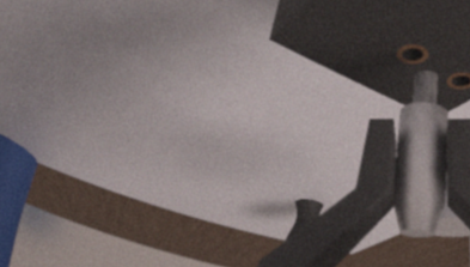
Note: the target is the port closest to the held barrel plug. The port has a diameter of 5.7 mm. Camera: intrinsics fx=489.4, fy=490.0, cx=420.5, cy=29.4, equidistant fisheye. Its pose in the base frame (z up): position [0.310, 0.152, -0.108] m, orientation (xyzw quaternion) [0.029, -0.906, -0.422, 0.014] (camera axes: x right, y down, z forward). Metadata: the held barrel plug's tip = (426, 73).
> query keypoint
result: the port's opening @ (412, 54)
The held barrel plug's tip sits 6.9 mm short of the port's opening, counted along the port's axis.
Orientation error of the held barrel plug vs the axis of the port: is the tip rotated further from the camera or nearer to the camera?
nearer
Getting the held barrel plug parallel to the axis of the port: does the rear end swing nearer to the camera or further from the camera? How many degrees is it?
3° nearer
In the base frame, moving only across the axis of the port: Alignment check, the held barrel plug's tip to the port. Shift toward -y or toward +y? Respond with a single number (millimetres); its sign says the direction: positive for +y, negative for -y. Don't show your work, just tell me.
1.4
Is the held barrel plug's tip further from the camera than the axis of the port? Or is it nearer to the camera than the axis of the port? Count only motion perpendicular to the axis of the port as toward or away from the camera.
nearer
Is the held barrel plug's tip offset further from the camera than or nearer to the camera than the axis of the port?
nearer
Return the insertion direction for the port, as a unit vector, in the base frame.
[0.00, 0.00, -1.00]
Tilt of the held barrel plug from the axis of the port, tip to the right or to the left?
right
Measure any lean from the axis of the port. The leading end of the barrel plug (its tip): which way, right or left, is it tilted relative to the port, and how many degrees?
Right, 3°
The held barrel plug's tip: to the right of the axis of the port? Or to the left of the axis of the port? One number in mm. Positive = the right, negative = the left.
3.4
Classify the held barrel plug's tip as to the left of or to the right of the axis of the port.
right
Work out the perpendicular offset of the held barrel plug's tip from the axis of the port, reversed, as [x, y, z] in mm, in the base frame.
[3.3, 1.4, 0.0]
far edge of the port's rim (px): (412, 61)
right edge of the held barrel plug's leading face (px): (434, 74)
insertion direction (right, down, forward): [0.00, -0.77, 0.64]
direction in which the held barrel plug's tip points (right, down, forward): [0.05, -0.80, 0.60]
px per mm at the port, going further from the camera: 2.4
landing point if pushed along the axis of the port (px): (426, 51)
